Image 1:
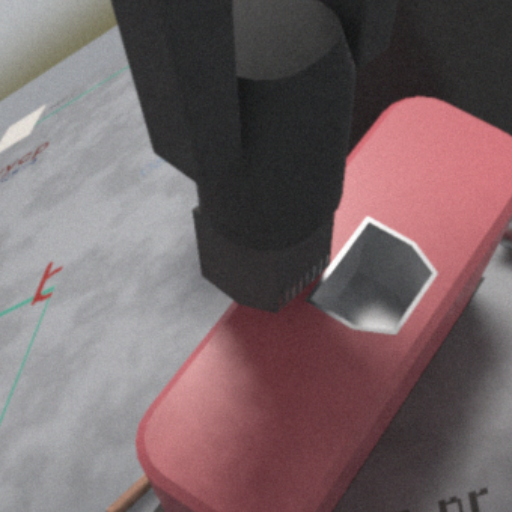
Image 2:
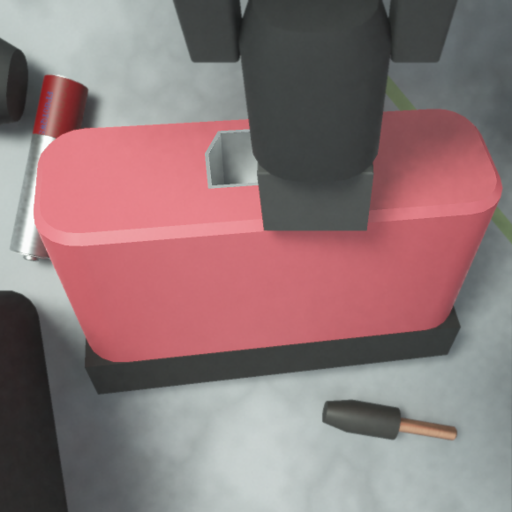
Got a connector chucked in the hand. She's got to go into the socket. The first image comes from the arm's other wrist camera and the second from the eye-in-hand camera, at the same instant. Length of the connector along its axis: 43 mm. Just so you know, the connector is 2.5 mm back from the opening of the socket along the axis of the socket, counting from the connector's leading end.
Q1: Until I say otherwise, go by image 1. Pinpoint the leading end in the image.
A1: (271, 266)
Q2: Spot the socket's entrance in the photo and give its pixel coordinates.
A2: (376, 280)
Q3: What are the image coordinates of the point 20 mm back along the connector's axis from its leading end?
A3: (270, 178)
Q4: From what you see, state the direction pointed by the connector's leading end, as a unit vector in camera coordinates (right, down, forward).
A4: [0.00, 0.47, 0.88]
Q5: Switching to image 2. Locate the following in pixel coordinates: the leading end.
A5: (315, 200)
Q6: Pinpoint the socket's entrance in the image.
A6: (256, 156)
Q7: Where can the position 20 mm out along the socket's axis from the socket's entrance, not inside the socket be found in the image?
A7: (255, 70)
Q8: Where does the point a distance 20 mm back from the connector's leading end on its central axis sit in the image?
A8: (315, 122)
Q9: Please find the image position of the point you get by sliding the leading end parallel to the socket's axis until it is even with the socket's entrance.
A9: (314, 209)
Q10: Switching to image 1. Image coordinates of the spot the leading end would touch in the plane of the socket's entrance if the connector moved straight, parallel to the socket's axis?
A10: (271, 274)
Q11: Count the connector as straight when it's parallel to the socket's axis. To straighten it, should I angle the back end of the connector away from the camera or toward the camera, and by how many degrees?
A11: Toward the camera, 6.0 degrees
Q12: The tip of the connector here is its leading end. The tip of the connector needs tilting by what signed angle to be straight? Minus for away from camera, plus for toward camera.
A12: -6.0°
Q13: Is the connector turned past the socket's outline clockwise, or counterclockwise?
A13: clockwise
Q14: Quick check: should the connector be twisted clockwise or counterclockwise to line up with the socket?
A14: counterclockwise
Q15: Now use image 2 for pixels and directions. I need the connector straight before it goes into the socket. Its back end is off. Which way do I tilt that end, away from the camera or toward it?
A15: Away from the camera.
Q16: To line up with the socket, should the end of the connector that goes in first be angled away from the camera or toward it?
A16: toward
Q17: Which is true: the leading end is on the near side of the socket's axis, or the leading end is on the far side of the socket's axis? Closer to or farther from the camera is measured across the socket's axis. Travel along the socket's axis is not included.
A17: Near side
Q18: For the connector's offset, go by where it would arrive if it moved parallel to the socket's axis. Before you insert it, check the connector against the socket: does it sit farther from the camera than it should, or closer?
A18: Closer
